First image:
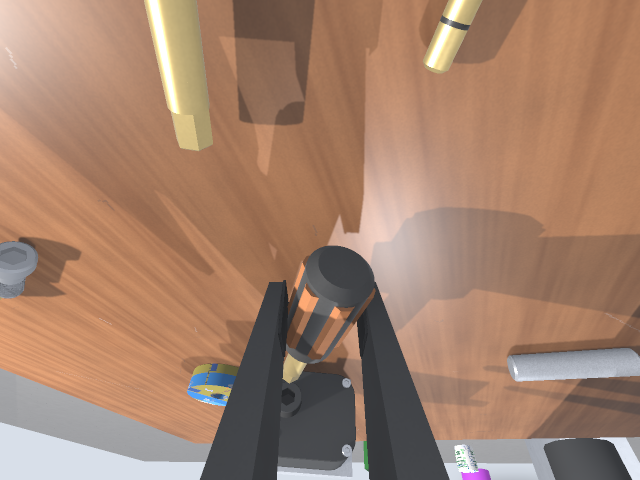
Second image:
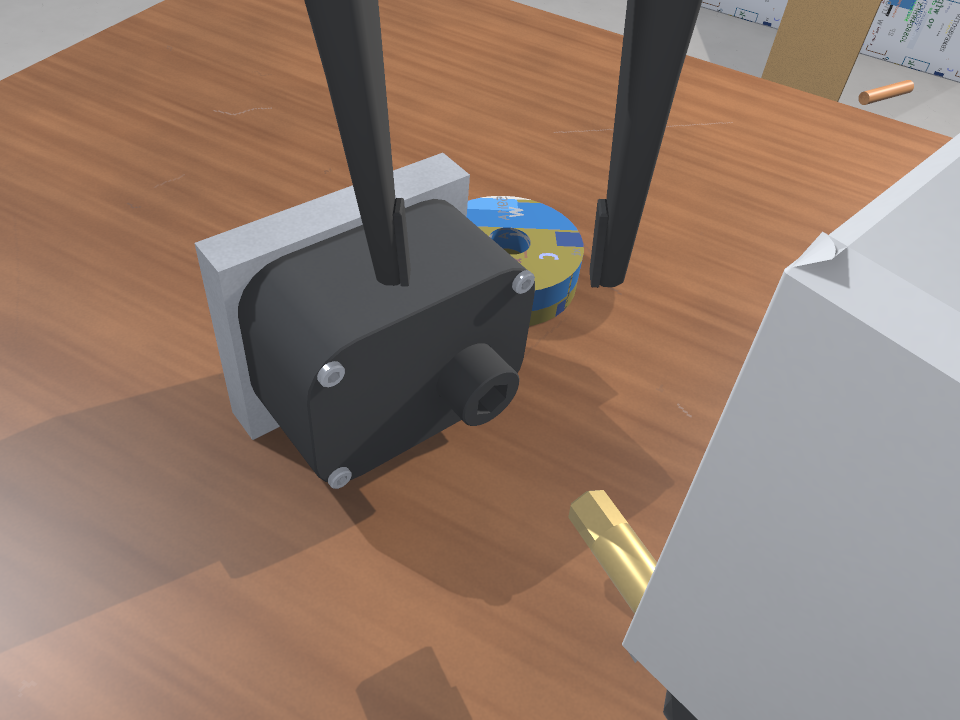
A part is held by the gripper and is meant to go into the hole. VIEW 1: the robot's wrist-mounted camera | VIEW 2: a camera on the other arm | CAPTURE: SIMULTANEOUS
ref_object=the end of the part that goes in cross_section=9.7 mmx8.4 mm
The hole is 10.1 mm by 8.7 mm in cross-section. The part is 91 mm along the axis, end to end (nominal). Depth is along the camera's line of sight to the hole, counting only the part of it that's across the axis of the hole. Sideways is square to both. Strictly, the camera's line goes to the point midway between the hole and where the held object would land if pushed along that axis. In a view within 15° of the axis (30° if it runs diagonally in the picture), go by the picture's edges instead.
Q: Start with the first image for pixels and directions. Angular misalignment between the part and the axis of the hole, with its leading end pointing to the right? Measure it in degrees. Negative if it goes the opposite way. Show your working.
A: Leading end at (289, 373)
50 mm back along its center line: (312, 329)
If it were straight, that would be at (290, 325)
The difference has a component of 21.4 px to the right
At about 2.56 px/mm, that's 21.4 / 2.56 = 8.4 mm
Its back end leans asin(8.4 / 50) = 10° that way, so its leading end points to the left
Final answer: -10
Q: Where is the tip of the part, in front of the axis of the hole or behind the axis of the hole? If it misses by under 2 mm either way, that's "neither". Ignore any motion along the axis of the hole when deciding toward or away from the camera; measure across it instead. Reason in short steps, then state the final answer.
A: The first image: leading end at (289, 373), hole at (287, 396)
The second image: leading end at (584, 501), hole at (492, 399)
Let g be the gap along the axis, d the offset away from the first image's camera, and s the offset to the right in the first image
s ≈ 1.1 mm
In the first image it looks 10.1 mm out along the axis: 0.29 g + 0.96 d - 0.01 s = 10.1
In the second image it looks 29.5 mm out along the axis: 0.89 g + 0.42 d - 0.19 s = 29.5
Solving: g = 33.1 mm, d = 0.5 mm
Final answer: neither
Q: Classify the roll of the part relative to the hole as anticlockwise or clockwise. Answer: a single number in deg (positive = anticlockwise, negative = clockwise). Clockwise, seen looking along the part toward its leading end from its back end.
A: +3
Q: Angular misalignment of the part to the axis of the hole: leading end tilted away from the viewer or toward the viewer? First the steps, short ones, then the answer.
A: Leading end at (289, 373)
50 mm back along its center line: (312, 329)
If it were straight, that would be at (290, 325)
The difference has a component of 3.3 px toward the viewer
At about 2.35 px/mm, that's 3.3 / 2.35 = 1.4 mm
Its back end leans asin(1.4 / 50) = 2° that way, so its leading end points away from the viewer
Final answer: Away
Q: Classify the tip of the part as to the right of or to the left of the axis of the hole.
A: Right
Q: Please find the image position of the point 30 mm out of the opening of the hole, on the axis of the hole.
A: (287, 377)
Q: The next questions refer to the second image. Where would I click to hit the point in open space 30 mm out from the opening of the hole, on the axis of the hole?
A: (578, 487)
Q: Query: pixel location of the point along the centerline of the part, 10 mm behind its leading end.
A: (610, 538)
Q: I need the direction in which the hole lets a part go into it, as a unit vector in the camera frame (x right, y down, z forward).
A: [-0.61, -0.61, 0.50]
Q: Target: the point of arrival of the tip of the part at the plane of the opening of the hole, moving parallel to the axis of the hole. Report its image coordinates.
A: (488, 403)
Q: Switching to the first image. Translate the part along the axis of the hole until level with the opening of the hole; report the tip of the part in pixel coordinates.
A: (289, 395)
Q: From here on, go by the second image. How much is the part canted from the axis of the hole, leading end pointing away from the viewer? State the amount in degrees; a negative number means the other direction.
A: +5
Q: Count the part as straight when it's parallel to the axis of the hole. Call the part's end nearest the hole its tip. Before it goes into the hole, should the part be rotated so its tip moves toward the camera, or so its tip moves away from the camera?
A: It should be rotated so its tip moves toward the camera.
